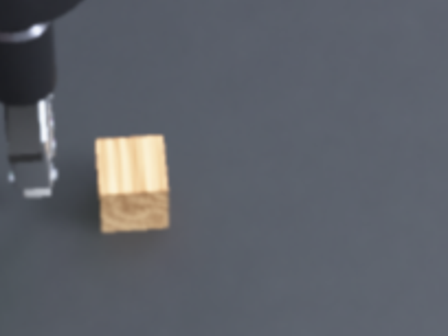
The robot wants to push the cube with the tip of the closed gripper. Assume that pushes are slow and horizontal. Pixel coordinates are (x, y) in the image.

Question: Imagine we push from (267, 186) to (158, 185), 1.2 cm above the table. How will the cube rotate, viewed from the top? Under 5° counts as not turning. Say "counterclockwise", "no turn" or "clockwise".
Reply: no turn
